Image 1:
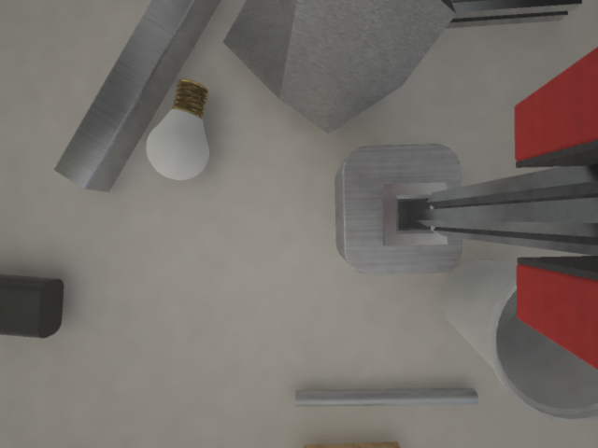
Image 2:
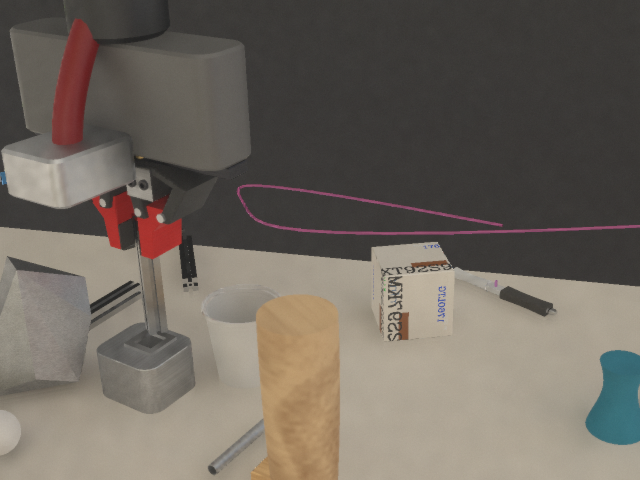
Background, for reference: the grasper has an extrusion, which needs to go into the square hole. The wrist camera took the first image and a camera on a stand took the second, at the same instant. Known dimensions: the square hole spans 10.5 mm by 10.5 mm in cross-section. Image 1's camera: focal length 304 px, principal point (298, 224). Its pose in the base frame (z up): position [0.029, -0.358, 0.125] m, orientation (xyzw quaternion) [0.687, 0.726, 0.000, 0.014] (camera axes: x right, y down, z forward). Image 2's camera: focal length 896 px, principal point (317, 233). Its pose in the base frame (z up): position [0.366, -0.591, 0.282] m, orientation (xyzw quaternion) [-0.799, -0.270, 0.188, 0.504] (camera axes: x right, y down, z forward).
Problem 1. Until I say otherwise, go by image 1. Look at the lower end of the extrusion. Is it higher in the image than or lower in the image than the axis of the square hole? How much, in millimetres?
0.3 mm lower
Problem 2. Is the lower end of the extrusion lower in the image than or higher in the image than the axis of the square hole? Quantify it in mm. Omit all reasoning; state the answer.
0.3 mm lower
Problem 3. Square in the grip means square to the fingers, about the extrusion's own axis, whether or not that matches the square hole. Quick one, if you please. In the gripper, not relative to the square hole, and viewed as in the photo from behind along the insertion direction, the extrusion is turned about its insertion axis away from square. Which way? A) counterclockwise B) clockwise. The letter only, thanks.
B
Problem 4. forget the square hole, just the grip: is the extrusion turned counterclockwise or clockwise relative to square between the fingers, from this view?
clockwise
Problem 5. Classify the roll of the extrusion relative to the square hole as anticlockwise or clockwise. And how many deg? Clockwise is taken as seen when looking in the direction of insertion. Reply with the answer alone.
32° clockwise
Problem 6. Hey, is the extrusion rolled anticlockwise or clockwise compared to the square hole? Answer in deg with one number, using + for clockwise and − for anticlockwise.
32
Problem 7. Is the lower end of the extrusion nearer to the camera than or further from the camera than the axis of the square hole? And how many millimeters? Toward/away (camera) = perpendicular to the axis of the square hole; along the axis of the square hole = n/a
5.6 mm further
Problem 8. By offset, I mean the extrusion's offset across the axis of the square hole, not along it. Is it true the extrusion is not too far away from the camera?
No
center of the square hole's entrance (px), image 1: (415, 214)
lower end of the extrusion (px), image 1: (437, 214)
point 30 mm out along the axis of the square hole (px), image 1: (463, 212)
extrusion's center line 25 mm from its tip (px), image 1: (485, 213)
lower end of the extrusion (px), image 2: (156, 329)
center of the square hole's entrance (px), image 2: (150, 339)
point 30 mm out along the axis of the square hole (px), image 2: (144, 291)
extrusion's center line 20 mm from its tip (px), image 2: (152, 297)
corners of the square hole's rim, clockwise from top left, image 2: (136, 341), (149, 333), (163, 338), (150, 347)
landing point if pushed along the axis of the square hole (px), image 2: (157, 335)
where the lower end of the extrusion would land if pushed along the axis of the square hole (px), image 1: (432, 214)
